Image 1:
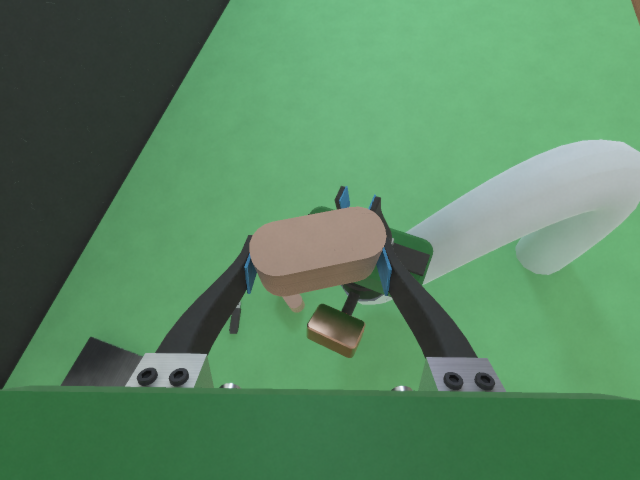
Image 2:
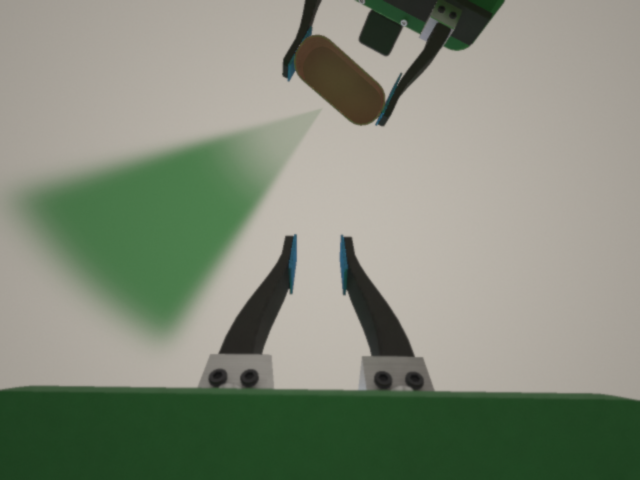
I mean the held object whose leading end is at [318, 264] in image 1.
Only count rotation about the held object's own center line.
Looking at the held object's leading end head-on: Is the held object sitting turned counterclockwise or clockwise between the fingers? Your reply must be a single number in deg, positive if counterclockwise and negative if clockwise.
-13.4

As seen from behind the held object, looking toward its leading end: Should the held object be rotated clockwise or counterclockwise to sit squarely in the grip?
clockwise

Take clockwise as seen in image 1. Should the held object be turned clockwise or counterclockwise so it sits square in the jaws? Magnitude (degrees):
13.4° clockwise

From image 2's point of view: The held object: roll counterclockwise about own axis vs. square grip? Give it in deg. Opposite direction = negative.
-13.4
